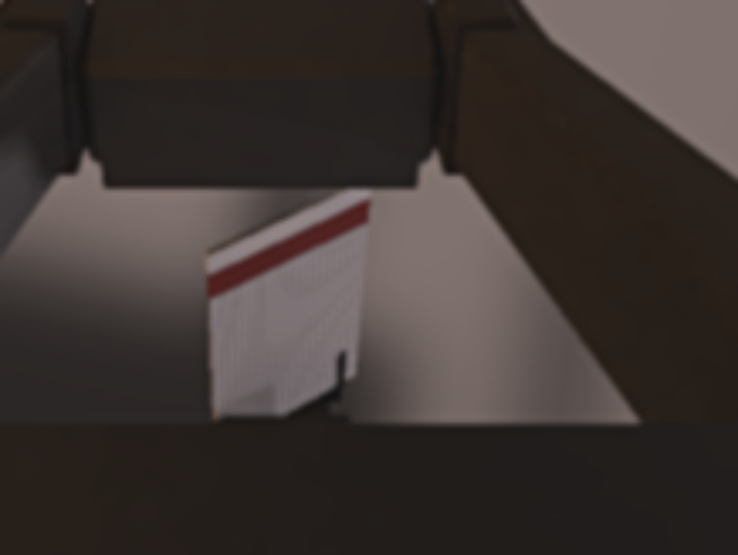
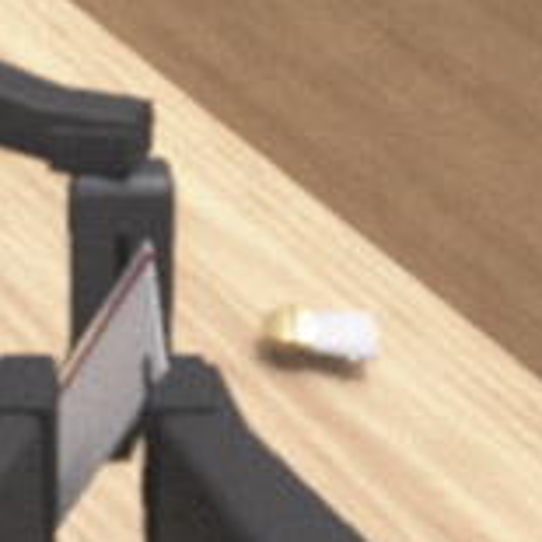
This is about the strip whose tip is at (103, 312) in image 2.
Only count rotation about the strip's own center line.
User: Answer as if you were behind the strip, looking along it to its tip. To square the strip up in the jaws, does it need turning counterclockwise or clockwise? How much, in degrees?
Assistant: Counterclockwise, 30.9°
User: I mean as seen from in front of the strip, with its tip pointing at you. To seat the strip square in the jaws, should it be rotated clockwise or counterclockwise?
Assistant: Clockwise
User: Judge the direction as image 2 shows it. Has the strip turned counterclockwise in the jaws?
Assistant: No
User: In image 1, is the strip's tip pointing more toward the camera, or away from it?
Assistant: Toward
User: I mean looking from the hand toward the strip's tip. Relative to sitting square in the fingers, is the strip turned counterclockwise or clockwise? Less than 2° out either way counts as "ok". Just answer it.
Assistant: Clockwise
